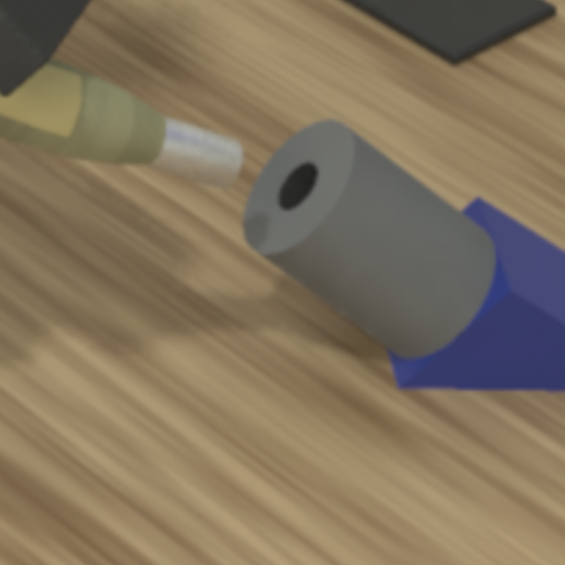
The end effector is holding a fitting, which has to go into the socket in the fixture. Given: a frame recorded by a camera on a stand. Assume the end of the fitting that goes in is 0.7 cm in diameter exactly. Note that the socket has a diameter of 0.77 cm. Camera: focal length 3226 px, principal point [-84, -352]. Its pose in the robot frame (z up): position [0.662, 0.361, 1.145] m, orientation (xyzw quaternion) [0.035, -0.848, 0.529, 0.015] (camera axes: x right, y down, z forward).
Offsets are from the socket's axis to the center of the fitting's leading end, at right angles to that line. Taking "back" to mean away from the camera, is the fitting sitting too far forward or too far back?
too far forward

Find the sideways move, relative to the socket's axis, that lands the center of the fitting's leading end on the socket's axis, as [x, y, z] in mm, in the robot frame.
[0.3, -7.1, 0.5]

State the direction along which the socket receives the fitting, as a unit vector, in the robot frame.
[-0.78, -0.08, -0.62]

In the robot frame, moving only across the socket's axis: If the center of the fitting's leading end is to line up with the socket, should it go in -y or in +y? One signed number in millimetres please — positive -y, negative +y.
7.1

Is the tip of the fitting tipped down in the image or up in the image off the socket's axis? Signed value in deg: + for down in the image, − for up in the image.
-16
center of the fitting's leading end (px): [228, 164]
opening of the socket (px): [297, 186]
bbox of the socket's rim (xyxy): [278, 162, 317, 210]
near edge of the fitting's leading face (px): [239, 172]
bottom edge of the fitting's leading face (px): [219, 188]
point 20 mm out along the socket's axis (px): [194, 109]
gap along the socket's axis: 14.3 mm
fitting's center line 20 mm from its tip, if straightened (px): [122, 85]
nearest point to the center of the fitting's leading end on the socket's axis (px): [224, 131]
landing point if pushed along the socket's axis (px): [303, 219]
